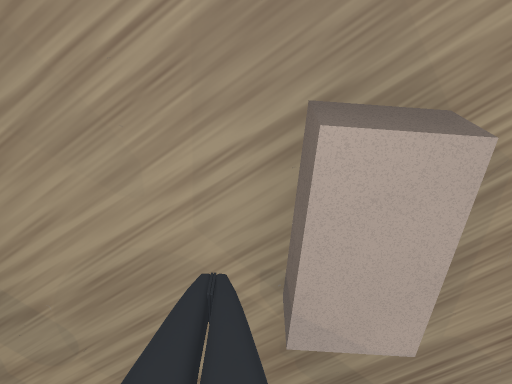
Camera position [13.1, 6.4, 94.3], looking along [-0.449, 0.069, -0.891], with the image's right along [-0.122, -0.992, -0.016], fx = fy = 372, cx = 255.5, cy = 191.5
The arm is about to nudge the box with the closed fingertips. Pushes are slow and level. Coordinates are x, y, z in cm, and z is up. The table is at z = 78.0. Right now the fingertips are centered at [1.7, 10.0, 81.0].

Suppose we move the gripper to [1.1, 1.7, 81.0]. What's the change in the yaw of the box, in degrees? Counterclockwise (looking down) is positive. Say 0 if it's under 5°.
36

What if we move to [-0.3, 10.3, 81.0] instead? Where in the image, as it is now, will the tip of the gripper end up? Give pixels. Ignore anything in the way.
[215, 320]

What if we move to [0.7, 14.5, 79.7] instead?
[133, 292]
